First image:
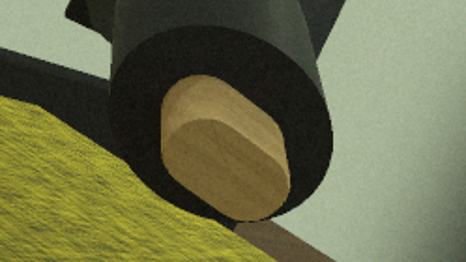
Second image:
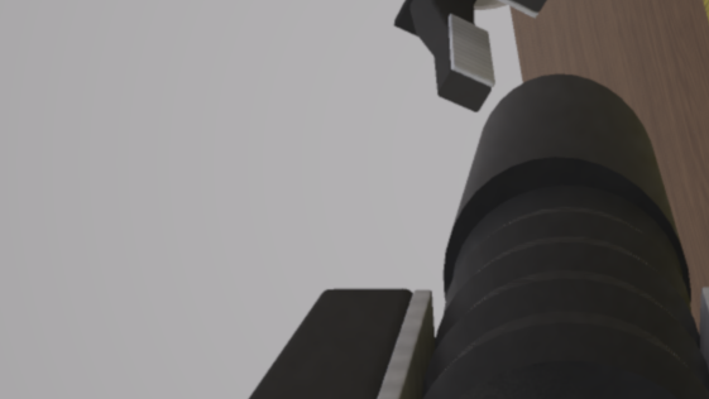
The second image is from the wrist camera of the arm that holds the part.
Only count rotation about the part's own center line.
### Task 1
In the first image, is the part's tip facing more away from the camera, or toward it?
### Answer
toward
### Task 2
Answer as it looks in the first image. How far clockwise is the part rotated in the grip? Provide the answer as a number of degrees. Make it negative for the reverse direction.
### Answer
12.7
